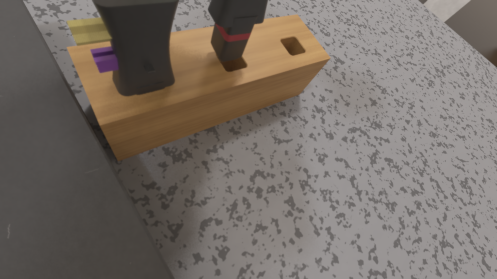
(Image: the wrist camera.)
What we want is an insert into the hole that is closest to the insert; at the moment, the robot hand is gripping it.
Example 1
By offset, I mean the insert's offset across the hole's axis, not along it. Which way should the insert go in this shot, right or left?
It should go right.
